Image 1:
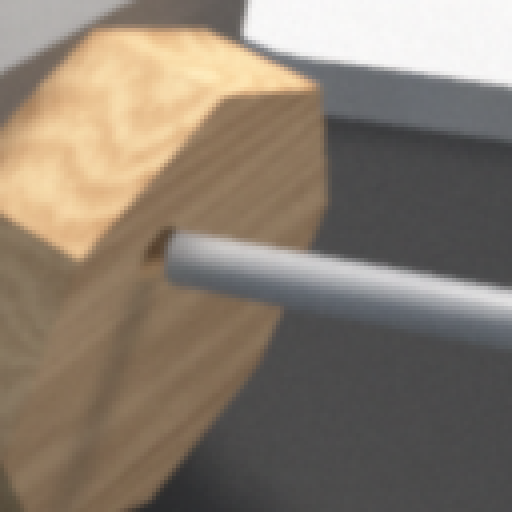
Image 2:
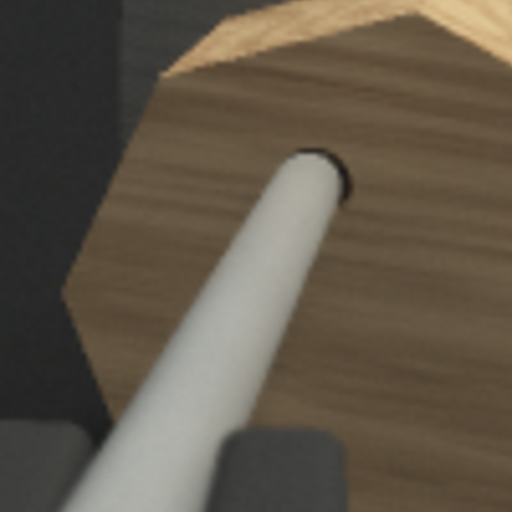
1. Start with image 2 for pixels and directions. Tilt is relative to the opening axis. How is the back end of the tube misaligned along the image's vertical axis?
Tilted up

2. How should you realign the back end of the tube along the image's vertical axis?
Tilt it down

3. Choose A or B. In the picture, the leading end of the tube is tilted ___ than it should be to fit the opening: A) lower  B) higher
A

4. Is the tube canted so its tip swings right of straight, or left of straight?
Left

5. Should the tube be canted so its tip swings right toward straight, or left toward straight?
Right
